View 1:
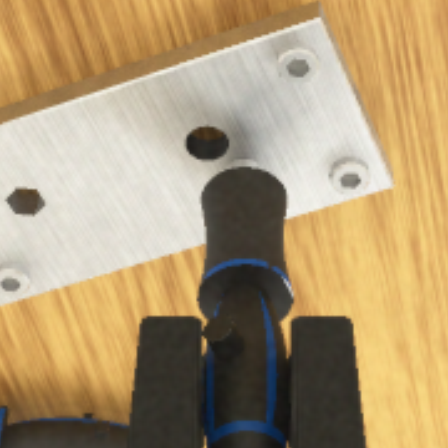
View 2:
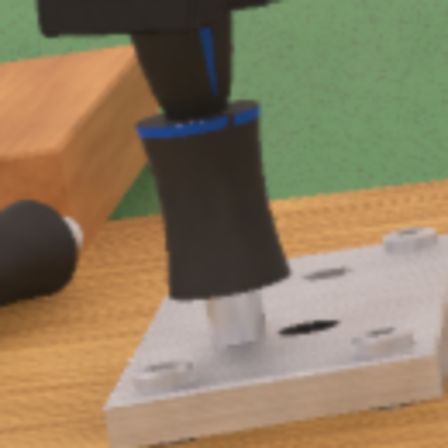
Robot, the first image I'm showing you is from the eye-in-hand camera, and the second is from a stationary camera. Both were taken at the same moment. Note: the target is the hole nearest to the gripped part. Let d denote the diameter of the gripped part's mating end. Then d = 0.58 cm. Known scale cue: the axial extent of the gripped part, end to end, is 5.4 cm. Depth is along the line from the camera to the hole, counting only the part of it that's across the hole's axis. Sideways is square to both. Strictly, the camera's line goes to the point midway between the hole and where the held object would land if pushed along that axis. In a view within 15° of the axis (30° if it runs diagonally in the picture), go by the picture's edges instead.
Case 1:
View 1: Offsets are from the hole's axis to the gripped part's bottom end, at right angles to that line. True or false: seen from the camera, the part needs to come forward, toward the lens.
True

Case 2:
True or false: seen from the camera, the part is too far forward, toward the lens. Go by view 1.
False

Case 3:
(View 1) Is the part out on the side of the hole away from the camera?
Yes

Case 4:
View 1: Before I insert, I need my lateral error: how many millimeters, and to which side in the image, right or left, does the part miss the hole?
5.6 mm, right
